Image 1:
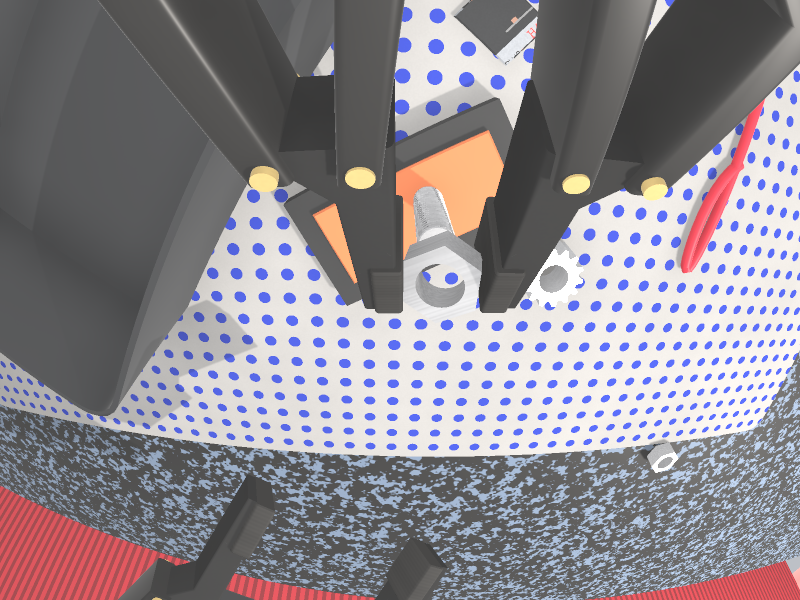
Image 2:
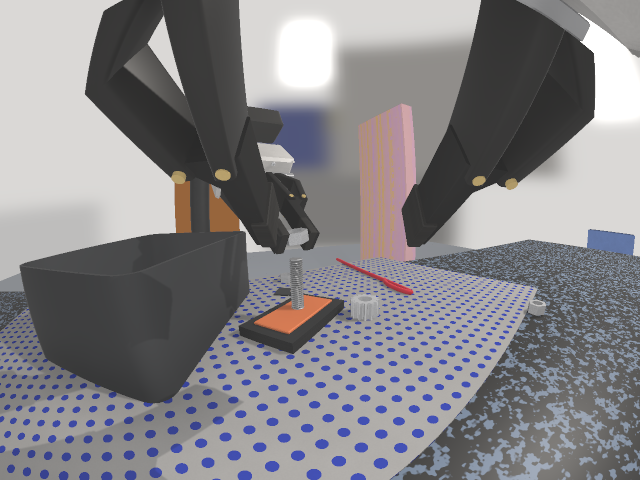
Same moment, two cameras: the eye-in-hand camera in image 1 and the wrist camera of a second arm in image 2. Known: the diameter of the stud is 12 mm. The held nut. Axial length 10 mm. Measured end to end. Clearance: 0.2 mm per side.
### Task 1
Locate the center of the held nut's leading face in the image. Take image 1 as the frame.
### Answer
(444, 268)
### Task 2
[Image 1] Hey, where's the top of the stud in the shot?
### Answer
(437, 245)
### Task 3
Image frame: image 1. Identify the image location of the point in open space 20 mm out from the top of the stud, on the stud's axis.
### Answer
(442, 275)
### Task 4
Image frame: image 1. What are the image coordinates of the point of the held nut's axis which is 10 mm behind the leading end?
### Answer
(440, 286)
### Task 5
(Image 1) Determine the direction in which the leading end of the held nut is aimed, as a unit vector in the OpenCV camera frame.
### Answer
[0.18, -0.51, 0.84]
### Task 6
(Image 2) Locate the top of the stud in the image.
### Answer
(295, 258)
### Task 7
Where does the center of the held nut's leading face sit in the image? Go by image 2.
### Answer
(296, 242)
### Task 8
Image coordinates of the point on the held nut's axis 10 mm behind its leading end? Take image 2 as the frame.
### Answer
(294, 231)
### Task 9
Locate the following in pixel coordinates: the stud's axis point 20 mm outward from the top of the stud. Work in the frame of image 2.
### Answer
(295, 235)
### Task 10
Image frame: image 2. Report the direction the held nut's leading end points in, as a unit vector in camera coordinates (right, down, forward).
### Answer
[0.15, 0.96, 0.25]
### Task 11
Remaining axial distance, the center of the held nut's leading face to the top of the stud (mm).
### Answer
14.4 mm
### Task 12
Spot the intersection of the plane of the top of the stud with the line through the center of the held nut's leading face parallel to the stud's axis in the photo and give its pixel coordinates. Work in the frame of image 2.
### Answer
(297, 258)
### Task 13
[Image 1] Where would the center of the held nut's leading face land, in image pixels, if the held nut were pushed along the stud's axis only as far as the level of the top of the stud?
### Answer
(439, 247)
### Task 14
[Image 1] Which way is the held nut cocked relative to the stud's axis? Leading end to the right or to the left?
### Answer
right
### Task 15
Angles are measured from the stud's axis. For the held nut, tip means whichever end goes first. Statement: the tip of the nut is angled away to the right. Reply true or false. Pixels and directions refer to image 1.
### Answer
true
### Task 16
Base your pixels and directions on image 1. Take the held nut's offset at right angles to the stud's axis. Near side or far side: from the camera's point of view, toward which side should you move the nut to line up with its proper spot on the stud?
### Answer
Near side
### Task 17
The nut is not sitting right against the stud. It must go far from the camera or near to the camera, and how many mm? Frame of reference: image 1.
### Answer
Near to the camera, by 0.8 mm.
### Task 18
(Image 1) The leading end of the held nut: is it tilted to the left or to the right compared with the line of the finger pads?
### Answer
right
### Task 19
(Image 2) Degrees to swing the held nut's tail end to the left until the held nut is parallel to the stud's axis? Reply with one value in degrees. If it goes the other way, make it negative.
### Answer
-8.2
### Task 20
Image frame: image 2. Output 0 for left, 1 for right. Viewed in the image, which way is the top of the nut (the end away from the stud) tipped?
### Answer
0
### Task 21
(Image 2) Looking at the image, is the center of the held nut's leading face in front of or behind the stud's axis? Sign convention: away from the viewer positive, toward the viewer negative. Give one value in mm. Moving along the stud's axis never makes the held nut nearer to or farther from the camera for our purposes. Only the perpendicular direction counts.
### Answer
-0.2
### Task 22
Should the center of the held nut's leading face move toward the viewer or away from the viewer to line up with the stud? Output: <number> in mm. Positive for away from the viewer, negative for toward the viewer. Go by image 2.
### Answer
0.2
